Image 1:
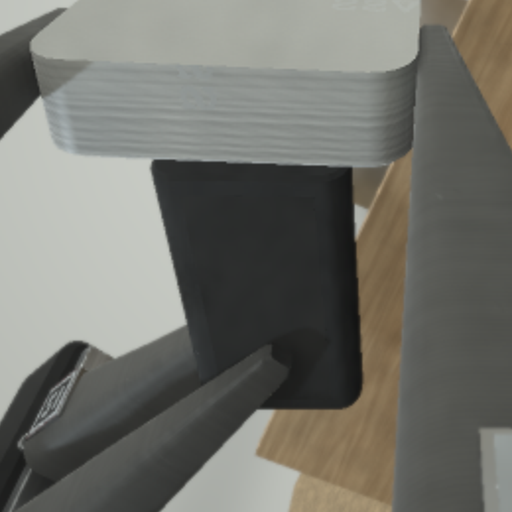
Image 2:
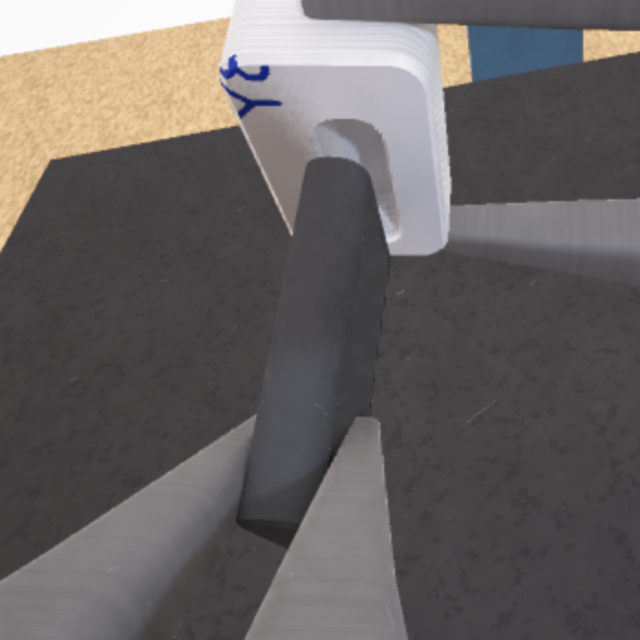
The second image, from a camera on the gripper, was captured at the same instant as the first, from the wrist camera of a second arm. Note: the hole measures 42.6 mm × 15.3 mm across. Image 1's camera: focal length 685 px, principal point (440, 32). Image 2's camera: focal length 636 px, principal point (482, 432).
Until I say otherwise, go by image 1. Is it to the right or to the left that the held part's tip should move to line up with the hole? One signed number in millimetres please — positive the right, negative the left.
5

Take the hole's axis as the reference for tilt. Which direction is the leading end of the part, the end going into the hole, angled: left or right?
left

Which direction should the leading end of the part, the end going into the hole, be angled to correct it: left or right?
right

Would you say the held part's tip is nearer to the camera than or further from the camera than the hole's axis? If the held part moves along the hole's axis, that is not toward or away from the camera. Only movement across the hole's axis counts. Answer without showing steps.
Further

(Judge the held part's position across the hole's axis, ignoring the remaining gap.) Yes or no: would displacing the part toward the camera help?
Yes

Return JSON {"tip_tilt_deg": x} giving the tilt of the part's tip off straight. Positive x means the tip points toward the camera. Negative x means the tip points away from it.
{"tip_tilt_deg": 2}

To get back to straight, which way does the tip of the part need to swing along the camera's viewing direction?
Away from the camera

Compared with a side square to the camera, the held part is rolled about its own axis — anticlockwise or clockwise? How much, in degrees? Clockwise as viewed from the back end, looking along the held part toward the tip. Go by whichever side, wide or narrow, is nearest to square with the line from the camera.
Anticlockwise, 18°

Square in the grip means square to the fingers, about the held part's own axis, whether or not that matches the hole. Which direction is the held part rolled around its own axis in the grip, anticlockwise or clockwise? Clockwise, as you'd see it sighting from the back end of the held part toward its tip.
Anticlockwise
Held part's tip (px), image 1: (252, 155)
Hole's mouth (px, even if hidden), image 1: (272, 106)
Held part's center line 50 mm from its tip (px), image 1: (274, 315)
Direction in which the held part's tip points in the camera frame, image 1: [0.02, -0.88, -0.48]
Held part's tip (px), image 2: (353, 216)
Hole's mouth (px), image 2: (362, 188)
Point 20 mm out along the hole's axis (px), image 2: (355, 255)
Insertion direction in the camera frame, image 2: [0.02, -0.94, 0.34]
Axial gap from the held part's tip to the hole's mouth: 12 mm
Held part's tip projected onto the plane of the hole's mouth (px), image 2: (357, 174)
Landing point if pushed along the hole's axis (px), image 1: (247, 105)

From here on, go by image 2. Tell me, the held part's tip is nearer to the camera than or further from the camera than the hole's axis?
Nearer
